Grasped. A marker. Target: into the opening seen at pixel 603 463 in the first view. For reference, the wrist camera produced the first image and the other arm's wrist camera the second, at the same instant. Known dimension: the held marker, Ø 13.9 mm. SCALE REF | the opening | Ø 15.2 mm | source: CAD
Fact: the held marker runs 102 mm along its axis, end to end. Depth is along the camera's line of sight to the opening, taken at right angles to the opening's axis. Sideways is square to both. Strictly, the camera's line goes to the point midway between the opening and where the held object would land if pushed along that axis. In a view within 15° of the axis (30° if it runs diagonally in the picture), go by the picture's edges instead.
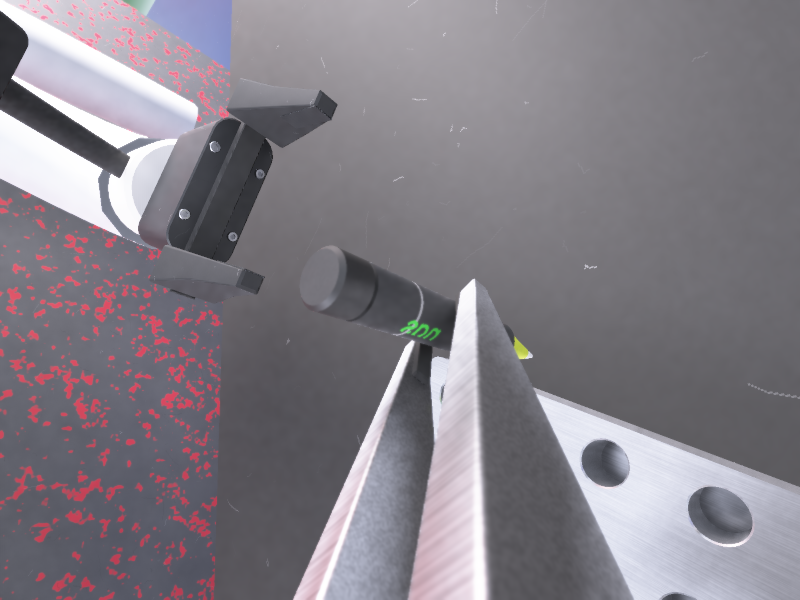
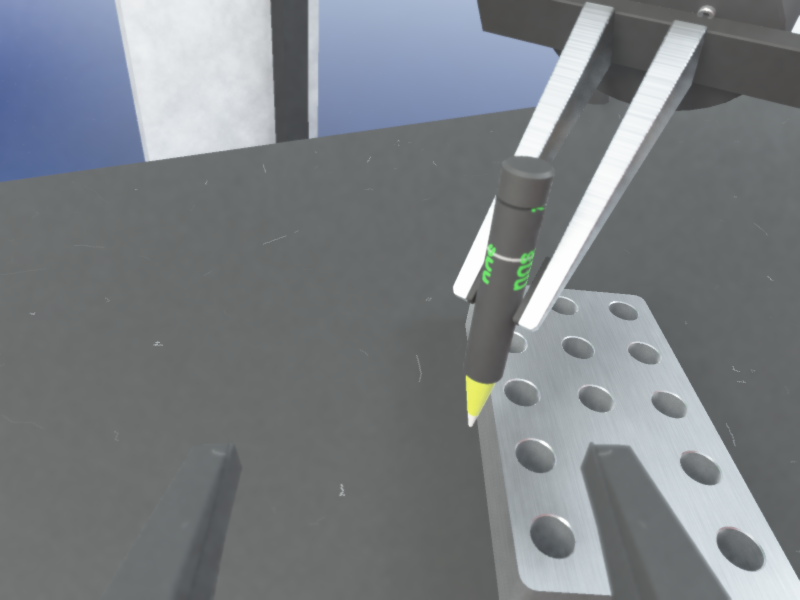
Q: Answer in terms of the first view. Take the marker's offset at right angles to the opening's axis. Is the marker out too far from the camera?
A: Yes

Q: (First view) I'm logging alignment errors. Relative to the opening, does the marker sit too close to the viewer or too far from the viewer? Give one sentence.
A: It sits too far from the viewer.

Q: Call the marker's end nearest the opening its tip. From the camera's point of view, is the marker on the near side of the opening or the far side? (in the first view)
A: The far side.

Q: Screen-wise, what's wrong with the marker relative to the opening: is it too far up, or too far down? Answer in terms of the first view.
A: It's too far up on the screen.

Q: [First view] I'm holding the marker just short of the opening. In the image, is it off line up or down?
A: up
